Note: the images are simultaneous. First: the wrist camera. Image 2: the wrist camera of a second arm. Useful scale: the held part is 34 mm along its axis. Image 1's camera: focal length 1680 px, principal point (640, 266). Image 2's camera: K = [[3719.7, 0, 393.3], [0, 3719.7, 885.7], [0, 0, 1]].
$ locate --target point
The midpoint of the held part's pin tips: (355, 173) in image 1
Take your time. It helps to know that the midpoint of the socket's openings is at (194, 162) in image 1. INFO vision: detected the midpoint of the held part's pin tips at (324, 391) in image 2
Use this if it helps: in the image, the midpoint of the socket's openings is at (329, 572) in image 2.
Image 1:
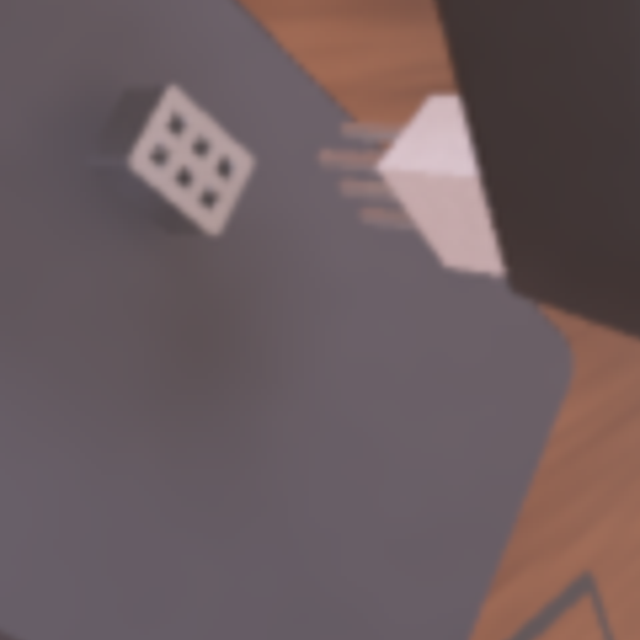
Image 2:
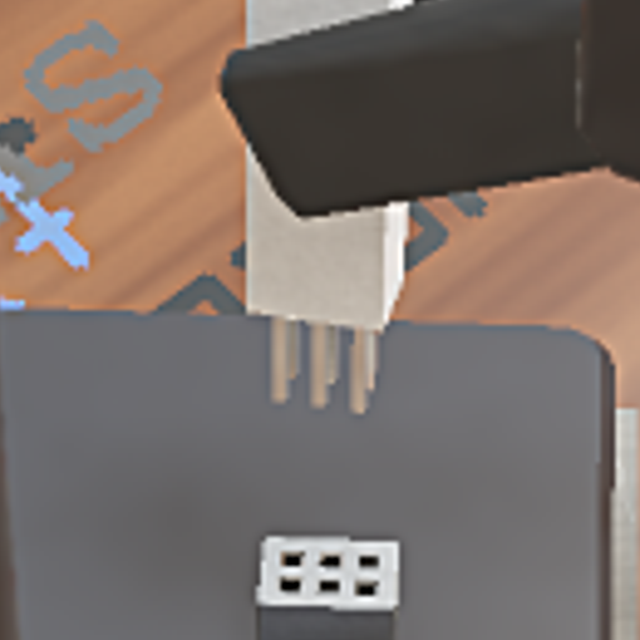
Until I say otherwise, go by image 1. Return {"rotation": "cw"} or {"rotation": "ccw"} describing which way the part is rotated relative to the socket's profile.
{"rotation": "cw"}

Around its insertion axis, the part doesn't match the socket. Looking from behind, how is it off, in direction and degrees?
Clockwise by 9.9°

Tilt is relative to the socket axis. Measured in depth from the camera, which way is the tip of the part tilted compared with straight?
Away from the camera

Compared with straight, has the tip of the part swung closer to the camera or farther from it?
farther
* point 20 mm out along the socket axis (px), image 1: (414, 163)
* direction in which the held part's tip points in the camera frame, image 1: [-0.79, -0.11, 0.60]
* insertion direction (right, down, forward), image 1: [-0.83, -0.04, 0.56]
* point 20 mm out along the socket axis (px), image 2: (328, 338)
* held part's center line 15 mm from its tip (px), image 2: (327, 189)
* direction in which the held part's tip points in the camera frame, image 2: [-0.02, 0.73, 0.68]
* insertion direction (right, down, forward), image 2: [-0.01, 0.67, 0.74]
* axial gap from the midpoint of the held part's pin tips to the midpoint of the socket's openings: 15.1 mm
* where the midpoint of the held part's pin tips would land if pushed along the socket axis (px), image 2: (325, 566)
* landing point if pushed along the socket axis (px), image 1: (192, 171)
